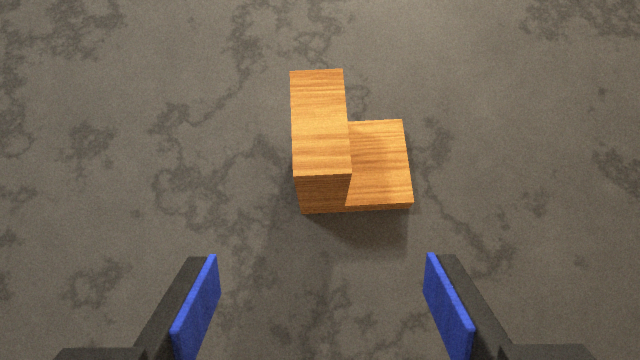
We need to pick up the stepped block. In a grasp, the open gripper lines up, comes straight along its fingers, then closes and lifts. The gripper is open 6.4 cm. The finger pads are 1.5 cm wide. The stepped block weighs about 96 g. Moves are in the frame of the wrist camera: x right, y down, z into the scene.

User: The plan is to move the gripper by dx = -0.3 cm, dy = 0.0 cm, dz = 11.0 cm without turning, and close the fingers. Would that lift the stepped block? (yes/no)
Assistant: no

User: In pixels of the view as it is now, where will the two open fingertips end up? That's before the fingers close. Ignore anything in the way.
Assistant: (263, 227) and (367, 226)

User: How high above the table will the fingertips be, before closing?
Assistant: 1.4 cm
